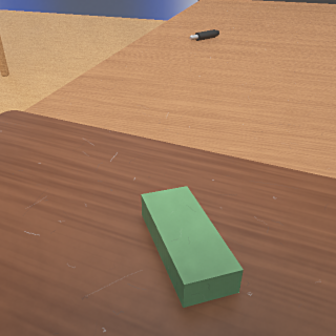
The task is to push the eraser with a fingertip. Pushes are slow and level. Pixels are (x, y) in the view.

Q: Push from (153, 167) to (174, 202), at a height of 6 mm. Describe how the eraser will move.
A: It slides along with almost no turn.
